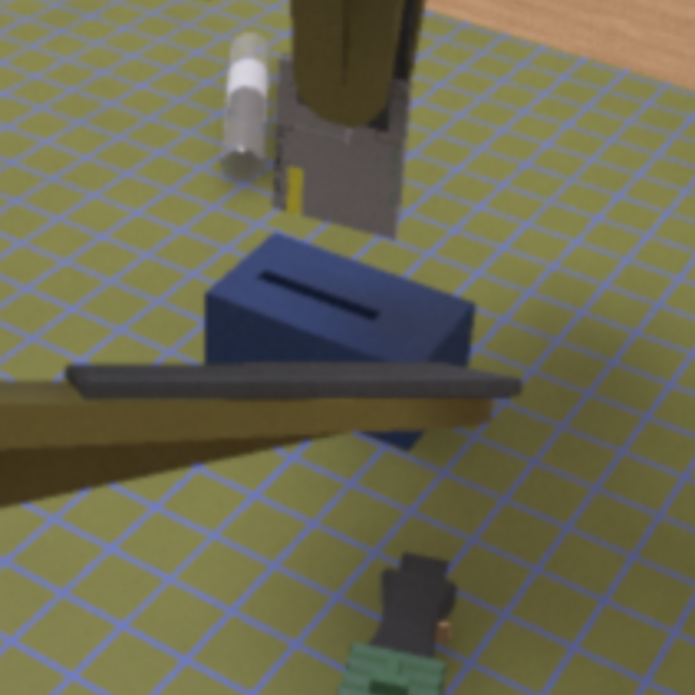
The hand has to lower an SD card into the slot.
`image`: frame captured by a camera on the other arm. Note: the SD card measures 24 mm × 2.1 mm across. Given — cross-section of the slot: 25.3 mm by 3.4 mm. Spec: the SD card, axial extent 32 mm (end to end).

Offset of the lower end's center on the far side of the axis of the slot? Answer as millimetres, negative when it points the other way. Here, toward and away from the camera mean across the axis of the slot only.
+4.3
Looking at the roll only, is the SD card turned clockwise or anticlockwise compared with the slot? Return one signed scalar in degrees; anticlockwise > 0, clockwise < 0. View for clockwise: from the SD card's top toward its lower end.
+9
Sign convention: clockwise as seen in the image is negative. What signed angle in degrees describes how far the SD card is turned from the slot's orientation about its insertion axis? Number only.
9
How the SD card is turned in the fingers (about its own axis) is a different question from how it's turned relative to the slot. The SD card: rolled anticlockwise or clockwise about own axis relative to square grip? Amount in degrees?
9° anticlockwise
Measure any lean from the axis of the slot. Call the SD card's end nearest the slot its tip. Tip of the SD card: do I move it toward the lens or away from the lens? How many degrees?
Toward the lens, 3°
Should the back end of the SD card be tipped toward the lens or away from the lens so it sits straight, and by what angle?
Away from the lens, 3°
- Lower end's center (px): (334, 221)
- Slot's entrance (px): (317, 294)
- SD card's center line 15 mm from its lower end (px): (339, 153)
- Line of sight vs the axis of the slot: 55°
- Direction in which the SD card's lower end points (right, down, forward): [-0.06, 0.83, 0.56]
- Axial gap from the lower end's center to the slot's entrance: 13.7 mm
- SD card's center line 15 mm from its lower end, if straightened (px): (339, 150)
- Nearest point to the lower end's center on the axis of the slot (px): (321, 233)
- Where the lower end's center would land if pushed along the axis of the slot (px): (330, 282)
